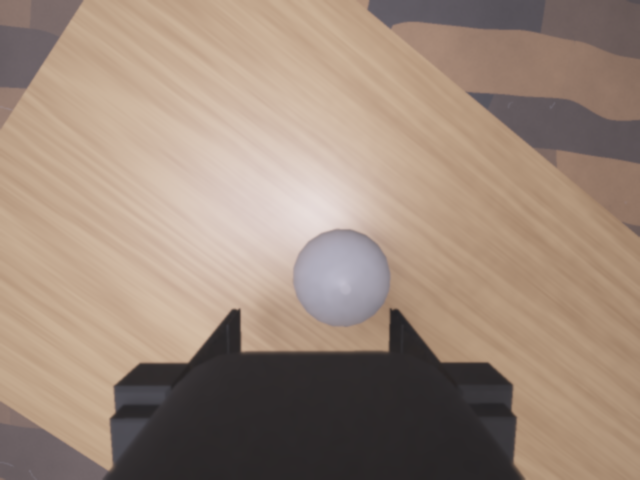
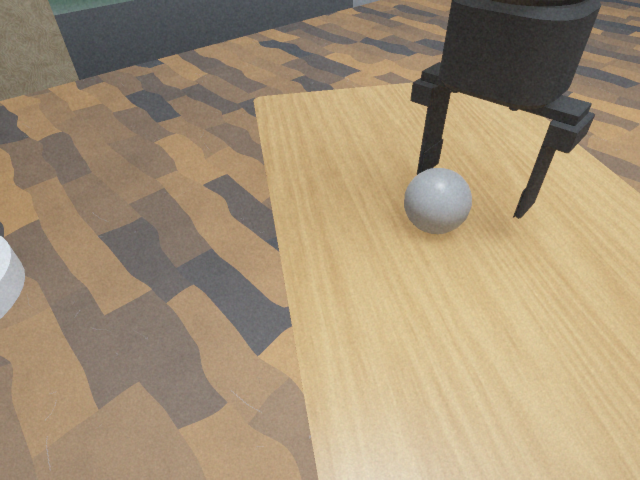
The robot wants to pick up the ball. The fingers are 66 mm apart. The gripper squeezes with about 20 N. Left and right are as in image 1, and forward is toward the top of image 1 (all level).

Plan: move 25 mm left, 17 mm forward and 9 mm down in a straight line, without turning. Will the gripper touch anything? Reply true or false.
true
